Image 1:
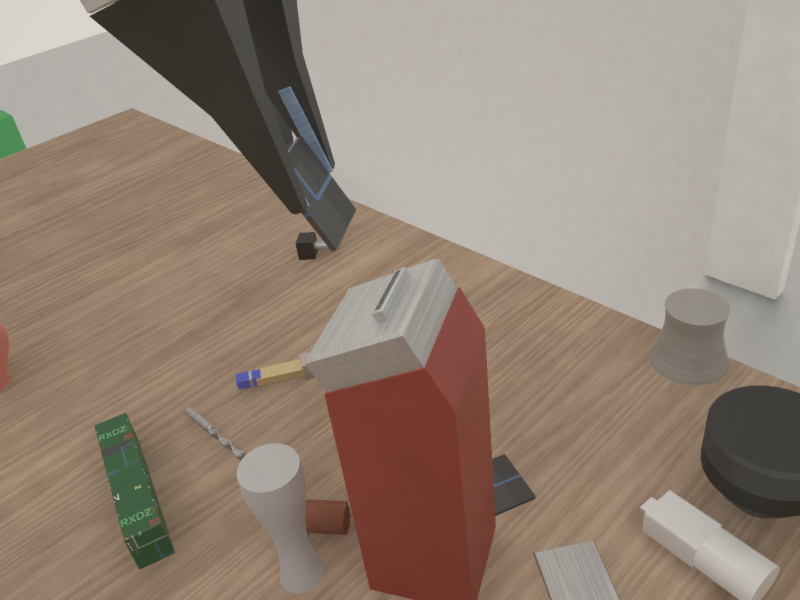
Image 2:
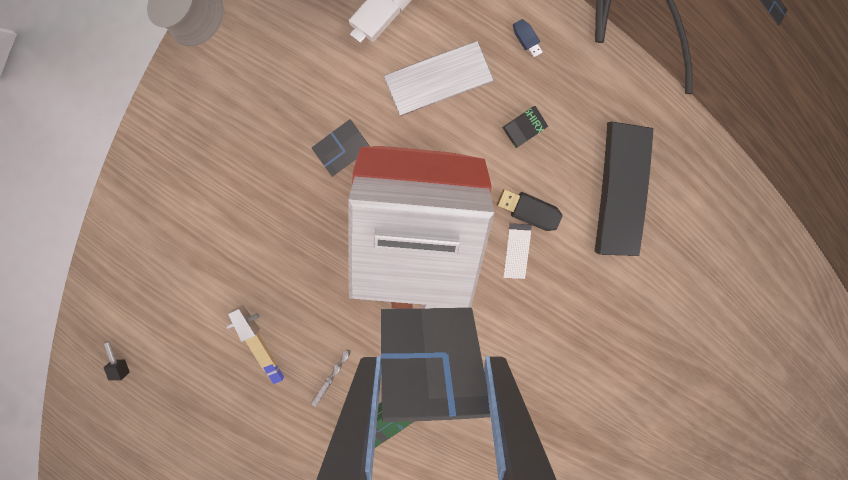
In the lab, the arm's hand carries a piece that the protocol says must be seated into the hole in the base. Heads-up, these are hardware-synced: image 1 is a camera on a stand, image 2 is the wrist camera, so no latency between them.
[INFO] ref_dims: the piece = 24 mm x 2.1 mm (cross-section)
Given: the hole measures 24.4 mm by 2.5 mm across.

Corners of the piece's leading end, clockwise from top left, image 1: [352, 212], [356, 209], [337, 250], [332, 252]
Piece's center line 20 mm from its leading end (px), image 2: [432, 373]
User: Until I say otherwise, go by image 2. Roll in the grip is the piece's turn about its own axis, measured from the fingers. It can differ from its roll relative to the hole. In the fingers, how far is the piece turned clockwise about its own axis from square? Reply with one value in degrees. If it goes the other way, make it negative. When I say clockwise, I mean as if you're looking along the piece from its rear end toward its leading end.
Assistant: 3
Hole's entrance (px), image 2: [416, 246]
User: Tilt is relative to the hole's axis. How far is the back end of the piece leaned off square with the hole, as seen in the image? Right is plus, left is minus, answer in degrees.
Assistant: 4°
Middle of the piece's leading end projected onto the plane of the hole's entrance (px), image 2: [426, 244]
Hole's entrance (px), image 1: [388, 289]
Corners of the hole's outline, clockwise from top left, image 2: [377, 239], [455, 246], [454, 252], [377, 245]
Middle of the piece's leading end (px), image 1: [344, 230]
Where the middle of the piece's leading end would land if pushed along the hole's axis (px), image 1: [387, 293]
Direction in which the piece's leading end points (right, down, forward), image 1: [0.55, 0.71, 0.44]
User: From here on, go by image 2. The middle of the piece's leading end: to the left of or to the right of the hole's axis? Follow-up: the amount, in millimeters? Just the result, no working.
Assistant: 3 mm right
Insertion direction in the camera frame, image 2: [0.00, -0.61, 0.79]
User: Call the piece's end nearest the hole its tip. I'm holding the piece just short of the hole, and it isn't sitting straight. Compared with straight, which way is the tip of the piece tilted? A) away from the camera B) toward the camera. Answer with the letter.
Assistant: B
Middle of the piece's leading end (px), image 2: [426, 310]
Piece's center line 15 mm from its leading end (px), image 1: [318, 195]
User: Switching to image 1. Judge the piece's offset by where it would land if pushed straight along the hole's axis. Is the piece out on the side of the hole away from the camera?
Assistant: No
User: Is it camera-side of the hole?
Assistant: Yes.
